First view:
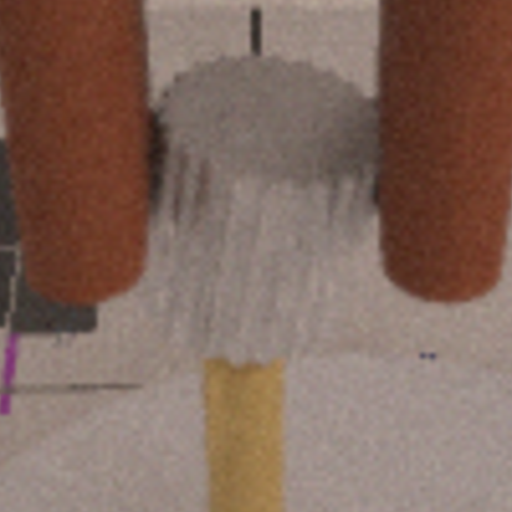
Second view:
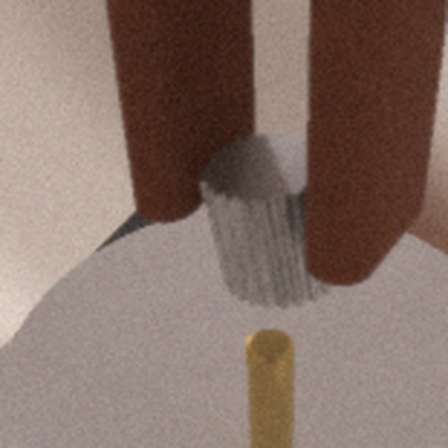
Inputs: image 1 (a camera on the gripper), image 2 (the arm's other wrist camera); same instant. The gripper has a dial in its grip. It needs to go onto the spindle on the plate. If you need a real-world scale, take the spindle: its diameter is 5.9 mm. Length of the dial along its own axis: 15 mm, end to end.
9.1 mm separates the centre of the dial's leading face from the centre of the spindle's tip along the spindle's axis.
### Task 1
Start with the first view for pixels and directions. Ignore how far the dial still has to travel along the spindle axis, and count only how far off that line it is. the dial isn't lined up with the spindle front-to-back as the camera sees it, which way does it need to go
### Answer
back, away from the camera

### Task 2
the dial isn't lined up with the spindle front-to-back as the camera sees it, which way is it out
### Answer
forward, toward the camera

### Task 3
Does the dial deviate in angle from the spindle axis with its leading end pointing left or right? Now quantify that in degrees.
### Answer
9° left

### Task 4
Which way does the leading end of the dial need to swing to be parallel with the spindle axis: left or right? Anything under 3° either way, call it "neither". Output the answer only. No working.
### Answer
right

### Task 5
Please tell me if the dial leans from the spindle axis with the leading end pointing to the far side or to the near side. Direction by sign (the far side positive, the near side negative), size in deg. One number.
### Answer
0
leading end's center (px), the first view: (241, 292)
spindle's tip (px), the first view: (242, 350)
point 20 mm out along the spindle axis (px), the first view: (238, 126)
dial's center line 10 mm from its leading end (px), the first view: (264, 174)
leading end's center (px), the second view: (285, 268)
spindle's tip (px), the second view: (270, 343)
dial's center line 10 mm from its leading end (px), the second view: (272, 198)
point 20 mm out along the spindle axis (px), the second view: (267, 214)
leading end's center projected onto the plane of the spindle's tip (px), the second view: (285, 323)
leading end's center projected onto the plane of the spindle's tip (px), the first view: (243, 388)

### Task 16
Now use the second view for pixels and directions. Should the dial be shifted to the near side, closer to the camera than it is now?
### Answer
Yes

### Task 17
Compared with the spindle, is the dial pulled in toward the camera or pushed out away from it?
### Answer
Pushed out
